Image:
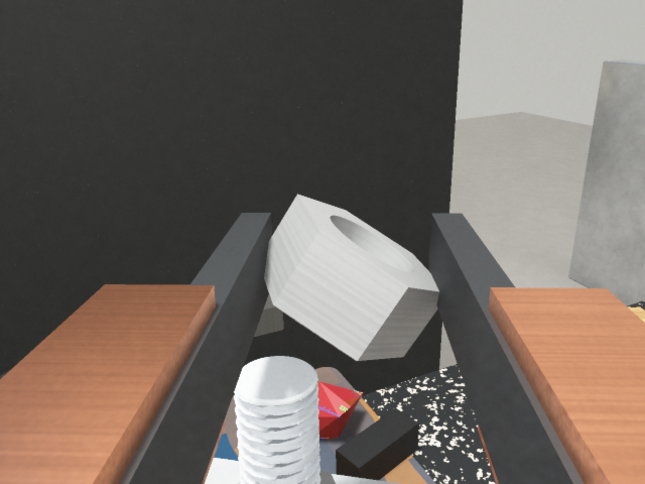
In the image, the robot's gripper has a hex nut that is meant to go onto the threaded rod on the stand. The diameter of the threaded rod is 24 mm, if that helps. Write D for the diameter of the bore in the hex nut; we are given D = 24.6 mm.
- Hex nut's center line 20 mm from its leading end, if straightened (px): (328, 234)
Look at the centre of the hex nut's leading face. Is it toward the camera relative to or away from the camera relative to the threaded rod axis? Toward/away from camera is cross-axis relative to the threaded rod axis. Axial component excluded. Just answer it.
Toward
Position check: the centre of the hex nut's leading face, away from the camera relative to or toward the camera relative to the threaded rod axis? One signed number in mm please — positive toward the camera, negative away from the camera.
5.3
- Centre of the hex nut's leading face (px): (329, 308)
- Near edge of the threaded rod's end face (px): (274, 399)
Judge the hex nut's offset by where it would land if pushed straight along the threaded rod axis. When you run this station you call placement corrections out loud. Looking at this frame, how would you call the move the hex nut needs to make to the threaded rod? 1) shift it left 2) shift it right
1
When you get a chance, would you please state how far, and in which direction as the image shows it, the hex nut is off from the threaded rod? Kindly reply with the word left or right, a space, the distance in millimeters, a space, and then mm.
right 14.5 mm
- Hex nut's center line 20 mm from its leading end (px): (371, 244)
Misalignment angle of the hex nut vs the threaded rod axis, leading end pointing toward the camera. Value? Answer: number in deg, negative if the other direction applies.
1
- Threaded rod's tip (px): (275, 376)
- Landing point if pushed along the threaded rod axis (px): (329, 385)
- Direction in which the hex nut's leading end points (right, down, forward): [-0.52, 0.82, 0.22]
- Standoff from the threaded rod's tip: 22.4 mm
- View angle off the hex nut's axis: 71°
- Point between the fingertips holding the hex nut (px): (350, 244)
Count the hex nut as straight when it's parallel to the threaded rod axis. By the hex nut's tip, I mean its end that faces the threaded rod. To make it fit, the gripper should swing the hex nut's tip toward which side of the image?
Right
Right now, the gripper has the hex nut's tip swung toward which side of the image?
Left
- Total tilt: 32°
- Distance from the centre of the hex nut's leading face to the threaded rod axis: 15.5 mm
